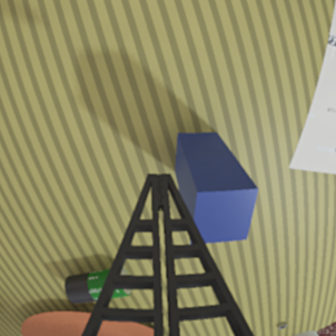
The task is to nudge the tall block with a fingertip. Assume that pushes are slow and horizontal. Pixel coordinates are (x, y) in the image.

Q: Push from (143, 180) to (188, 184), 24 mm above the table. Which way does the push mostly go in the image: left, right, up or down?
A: right

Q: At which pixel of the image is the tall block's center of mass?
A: (207, 179)

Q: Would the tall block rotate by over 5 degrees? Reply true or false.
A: true
